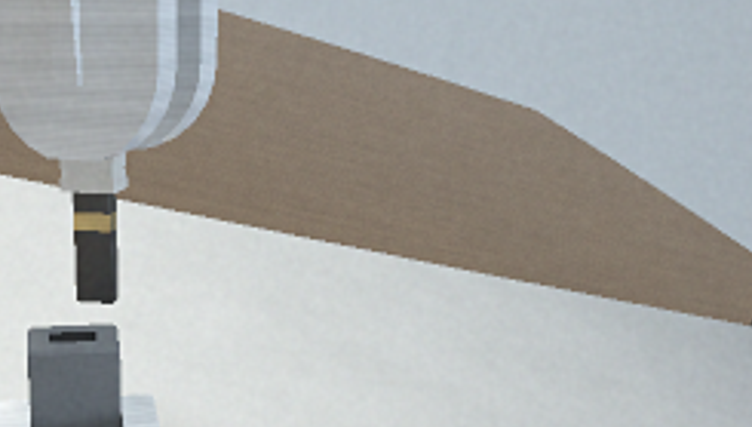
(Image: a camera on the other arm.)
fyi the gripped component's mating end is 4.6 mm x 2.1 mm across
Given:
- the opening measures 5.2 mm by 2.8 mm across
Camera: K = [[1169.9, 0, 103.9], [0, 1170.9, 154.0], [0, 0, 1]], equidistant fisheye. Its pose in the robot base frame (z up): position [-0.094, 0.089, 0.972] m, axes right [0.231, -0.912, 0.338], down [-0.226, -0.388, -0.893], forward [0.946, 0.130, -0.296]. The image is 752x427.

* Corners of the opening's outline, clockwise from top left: (48, 333), (96, 331), (97, 340), (48, 342)

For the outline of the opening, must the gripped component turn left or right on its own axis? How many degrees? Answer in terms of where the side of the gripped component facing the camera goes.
Can't tell exactly from this view: somewhere between 4° right and 41° right. I'd look again from closer, or from another side.

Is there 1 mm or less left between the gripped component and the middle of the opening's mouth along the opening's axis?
Yes
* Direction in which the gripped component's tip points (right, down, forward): [0.03, 0.99, 0.16]

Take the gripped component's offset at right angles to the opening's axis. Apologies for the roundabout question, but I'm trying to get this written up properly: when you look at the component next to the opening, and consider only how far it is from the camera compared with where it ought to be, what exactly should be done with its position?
Move it closer to the camera

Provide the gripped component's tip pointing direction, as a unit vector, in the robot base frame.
[-0.07, -0.39, -0.92]

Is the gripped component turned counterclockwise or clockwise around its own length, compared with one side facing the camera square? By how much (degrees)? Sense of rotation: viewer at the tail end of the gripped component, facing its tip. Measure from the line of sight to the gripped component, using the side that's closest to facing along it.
Hard to tell from this view: somewhere between 32° clockwise and 5° counterclockwise. A closer look or another angle would help.

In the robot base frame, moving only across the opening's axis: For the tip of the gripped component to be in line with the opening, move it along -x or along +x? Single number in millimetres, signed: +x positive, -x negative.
-9.6

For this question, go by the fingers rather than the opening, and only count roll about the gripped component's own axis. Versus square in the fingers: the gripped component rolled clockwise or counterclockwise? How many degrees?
Hard to tell from this view: somewhere between 19° clockwise and 18° counterclockwise. A closer look or another angle would help.
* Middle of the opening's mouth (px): (72, 336)
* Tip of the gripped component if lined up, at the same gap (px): (72, 331)
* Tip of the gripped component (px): (97, 300)

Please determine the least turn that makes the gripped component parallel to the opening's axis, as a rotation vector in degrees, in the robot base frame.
[1, -4, 2]
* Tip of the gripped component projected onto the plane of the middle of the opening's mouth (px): (97, 305)
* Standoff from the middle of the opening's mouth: 0.7 mm
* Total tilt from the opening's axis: 5°
